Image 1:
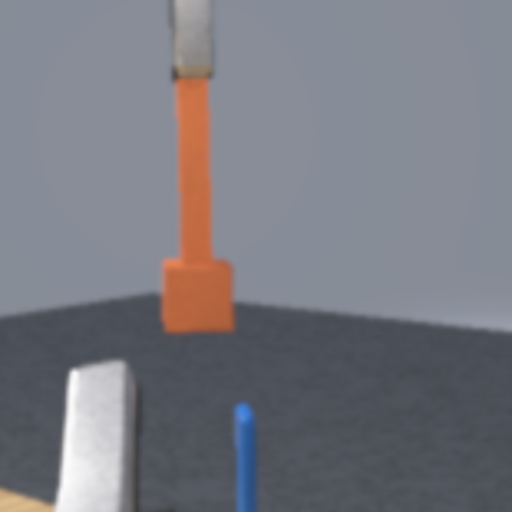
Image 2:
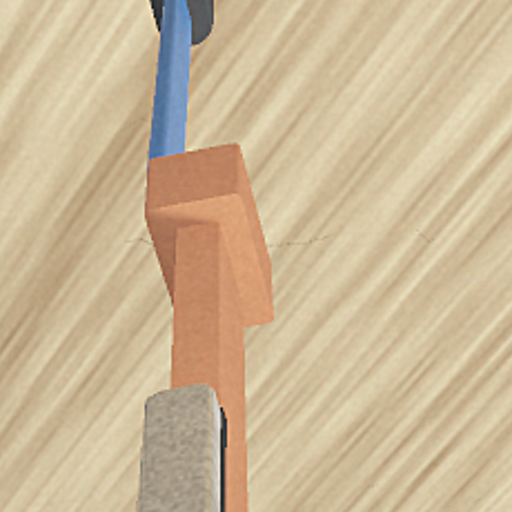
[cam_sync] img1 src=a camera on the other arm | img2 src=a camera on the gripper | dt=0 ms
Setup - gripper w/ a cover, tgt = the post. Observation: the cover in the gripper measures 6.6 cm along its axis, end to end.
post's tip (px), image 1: (245, 410)
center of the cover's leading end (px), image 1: (197, 325)
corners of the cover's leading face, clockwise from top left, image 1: (163, 319), (226, 317), (234, 331), (165, 333)
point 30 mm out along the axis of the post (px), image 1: (241, 244)
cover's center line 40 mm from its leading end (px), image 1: (192, 96)
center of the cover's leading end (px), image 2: (211, 213)
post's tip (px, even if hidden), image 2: (163, 197)
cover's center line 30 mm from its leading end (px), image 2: (209, 382)
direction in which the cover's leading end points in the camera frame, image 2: [-0.03, -0.52, 0.85]
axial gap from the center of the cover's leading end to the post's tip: 16.7 mm
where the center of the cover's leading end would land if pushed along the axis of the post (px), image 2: (212, 143)
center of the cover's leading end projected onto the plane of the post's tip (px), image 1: (199, 420)
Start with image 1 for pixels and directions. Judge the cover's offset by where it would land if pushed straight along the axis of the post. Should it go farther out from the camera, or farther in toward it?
Farther out from the camera, 7.5 mm.
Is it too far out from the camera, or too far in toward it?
Too far in toward the camera, 7.5 mm.
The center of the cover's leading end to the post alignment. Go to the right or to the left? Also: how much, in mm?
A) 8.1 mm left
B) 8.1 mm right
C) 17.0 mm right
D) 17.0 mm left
B
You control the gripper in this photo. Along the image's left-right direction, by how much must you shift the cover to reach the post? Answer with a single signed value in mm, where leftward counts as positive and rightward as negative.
-8.1 mm
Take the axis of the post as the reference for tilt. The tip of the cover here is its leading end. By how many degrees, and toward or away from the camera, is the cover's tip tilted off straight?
2 degrees, toward the camera.
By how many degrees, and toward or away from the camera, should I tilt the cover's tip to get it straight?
2 degrees, away from the camera.
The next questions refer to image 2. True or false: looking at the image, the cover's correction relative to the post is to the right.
False
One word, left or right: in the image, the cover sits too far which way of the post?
right
